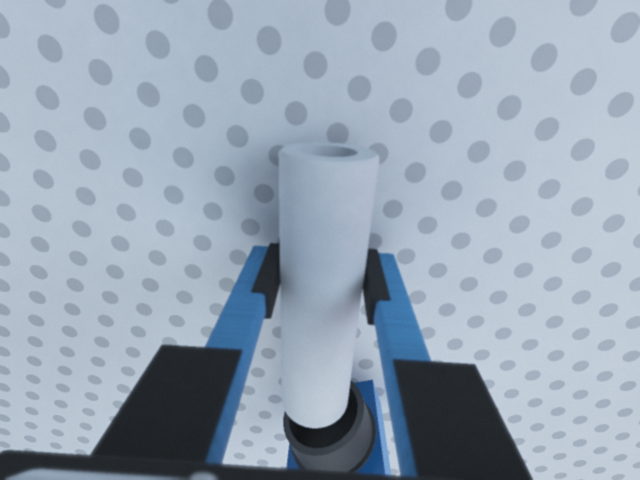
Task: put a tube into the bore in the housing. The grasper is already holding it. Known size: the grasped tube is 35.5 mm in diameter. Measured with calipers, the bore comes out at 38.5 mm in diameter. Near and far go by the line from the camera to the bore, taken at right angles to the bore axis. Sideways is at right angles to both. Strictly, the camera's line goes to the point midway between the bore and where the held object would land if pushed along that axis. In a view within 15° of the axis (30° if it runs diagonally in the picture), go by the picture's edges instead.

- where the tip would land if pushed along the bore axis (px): x=318, y=403
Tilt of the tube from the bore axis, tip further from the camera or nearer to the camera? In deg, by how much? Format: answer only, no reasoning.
7.9° further
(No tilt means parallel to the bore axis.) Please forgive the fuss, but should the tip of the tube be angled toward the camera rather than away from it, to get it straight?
Yes
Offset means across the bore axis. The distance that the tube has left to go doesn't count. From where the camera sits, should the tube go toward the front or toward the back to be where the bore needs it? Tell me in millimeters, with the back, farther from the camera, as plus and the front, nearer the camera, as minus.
-5.0 mm
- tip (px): x=314, y=395
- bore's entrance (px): x=322, y=410
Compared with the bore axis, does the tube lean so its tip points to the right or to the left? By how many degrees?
18.1° left
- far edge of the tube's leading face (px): x=304, y=370
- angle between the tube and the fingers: 90.0°
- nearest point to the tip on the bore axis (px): x=318, y=402
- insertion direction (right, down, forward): [0.29, 0.85, 0.43]
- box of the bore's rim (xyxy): [288, 379, 357, 448]
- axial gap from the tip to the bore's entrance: 0.0070 m
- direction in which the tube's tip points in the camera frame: [-0.05, 0.89, 0.45]
